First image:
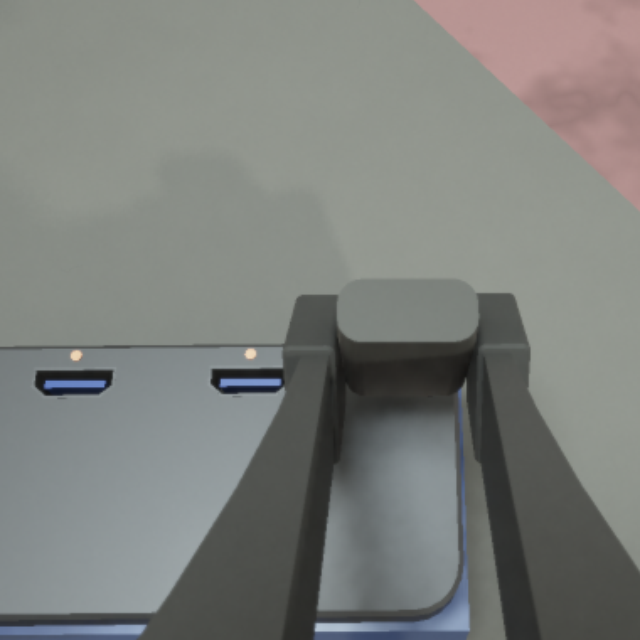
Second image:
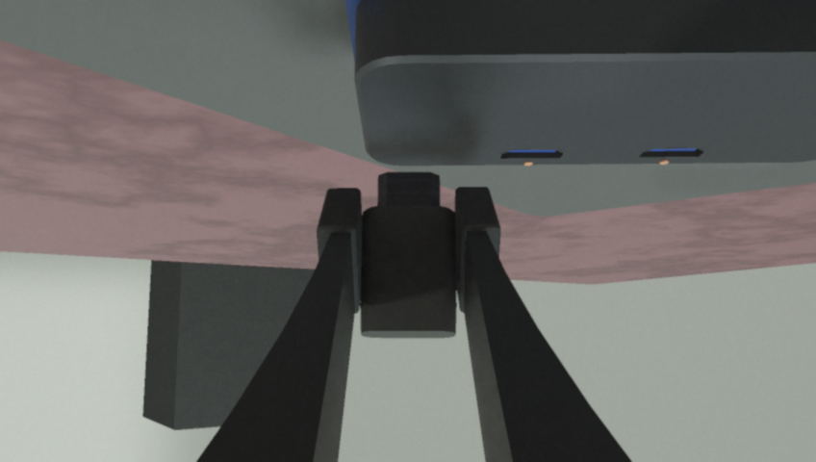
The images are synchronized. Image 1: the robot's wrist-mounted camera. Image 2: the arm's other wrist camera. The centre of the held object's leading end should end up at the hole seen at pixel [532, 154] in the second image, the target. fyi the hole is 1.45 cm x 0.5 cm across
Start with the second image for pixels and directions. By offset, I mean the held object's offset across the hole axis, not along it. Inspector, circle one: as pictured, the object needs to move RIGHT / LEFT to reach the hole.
Right
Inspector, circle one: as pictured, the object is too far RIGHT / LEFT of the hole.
Left
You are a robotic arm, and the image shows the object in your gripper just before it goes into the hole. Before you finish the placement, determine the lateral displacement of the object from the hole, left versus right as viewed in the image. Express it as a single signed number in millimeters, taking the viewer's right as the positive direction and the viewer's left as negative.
-28.4 mm
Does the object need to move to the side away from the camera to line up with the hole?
Yes
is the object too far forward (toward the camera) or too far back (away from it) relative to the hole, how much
too far forward, 6.3 mm
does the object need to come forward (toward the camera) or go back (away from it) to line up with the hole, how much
back, 6.3 mm
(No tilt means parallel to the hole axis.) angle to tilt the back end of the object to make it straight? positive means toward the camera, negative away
-2.1°
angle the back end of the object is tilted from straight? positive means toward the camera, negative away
+2.1°
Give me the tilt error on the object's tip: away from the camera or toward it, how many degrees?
Away from the camera, 2.1°
